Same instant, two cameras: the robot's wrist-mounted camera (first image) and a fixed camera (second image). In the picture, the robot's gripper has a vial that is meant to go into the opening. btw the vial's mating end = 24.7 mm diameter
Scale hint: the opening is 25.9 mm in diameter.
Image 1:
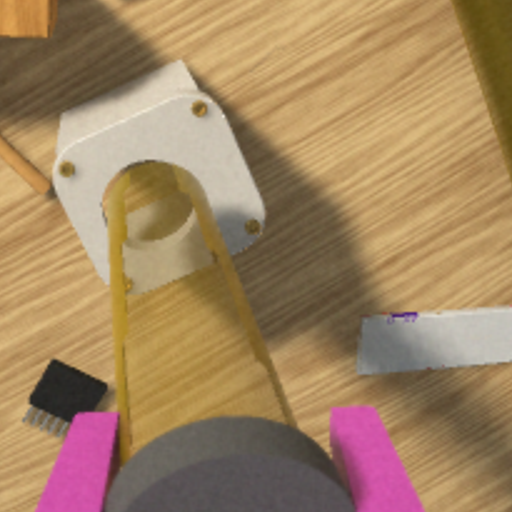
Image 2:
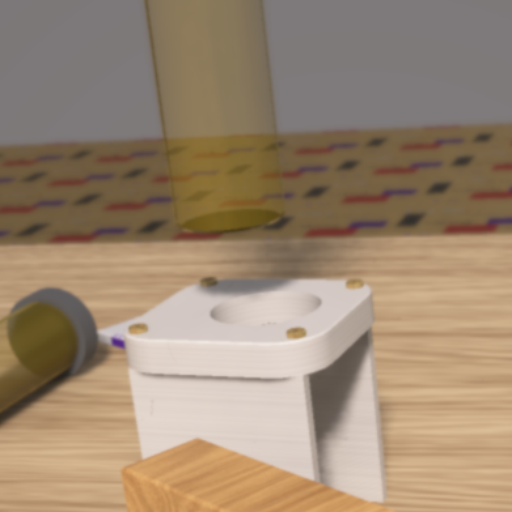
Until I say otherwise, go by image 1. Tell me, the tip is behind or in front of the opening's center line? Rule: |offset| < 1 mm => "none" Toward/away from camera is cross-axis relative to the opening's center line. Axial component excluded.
in front
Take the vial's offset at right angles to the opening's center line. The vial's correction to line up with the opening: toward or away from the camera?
Away
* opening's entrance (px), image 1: (149, 206)
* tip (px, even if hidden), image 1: (157, 209)
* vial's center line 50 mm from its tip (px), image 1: (175, 292)
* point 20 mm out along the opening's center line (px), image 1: (154, 231)
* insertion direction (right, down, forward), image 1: [-0.14, -0.21, 0.97]
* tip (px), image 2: (231, 221)
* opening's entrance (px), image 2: (265, 307)
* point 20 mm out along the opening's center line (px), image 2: (255, 223)
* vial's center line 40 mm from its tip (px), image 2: (208, 37)
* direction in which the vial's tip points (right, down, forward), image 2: [0.09, 0.93, 0.35]
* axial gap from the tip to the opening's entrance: 21.9 mm
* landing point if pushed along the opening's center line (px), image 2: (242, 314)
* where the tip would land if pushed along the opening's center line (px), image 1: (152, 183)
